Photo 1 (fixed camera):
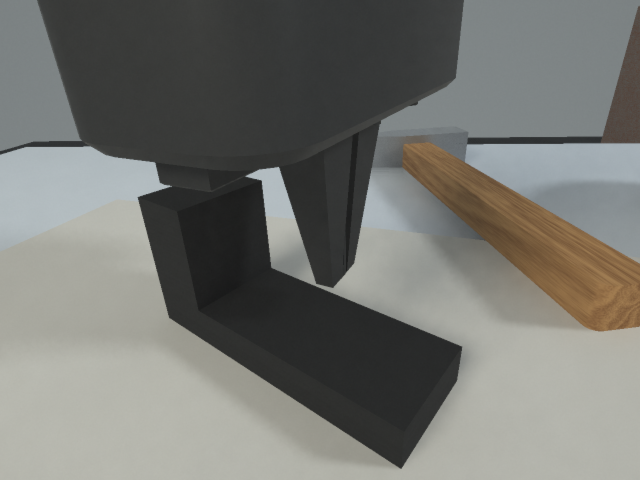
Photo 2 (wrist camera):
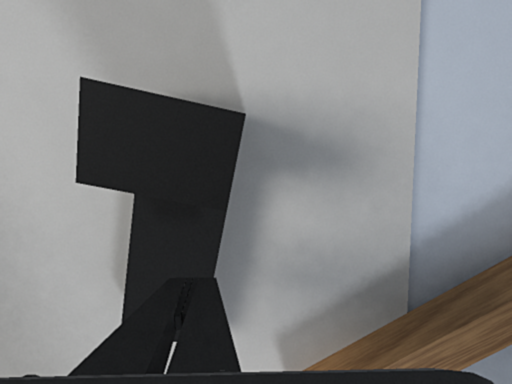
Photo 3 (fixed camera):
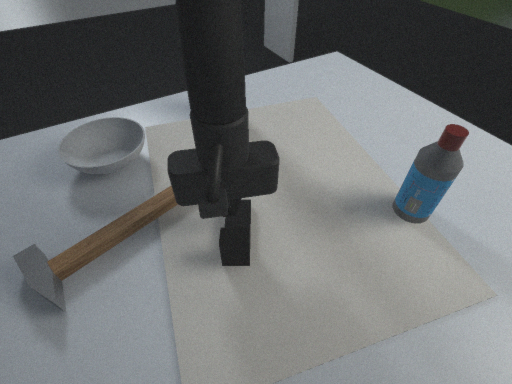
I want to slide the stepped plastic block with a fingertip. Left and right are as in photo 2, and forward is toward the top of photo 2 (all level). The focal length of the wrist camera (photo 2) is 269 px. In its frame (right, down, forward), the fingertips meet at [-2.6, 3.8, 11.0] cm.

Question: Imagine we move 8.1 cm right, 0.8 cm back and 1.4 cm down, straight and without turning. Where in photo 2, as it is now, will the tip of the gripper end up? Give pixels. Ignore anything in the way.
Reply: [370, 277]

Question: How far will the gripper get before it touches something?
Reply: All the way

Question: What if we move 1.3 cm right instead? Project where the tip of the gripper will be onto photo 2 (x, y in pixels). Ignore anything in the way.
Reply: [226, 282]

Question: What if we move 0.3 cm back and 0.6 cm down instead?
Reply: [196, 281]

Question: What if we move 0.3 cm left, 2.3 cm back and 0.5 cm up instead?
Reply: [188, 339]
